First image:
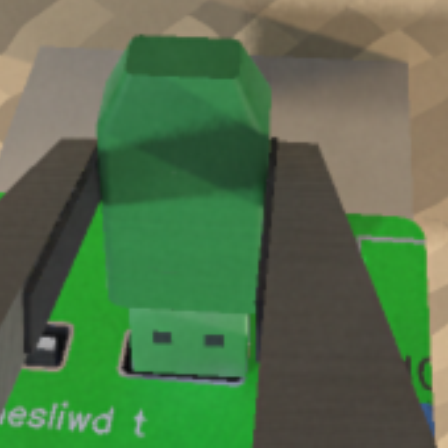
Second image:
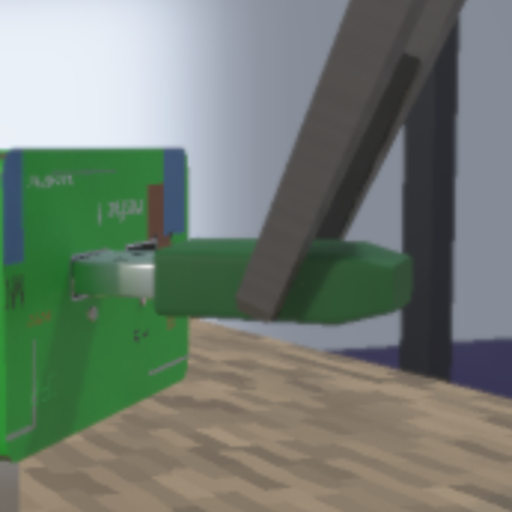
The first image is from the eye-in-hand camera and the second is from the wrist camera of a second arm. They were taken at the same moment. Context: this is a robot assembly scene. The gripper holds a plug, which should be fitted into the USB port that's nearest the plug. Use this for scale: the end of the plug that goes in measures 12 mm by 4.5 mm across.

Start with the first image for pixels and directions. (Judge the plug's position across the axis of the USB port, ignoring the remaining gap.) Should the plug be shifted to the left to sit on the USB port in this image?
Yes
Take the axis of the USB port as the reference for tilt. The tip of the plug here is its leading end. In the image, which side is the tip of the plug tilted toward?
Left
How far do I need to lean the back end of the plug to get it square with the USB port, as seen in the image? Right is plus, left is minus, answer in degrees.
-2°
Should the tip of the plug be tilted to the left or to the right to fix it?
The tip should be tilted to the right.
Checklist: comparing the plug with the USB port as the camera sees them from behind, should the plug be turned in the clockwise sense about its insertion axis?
Yes
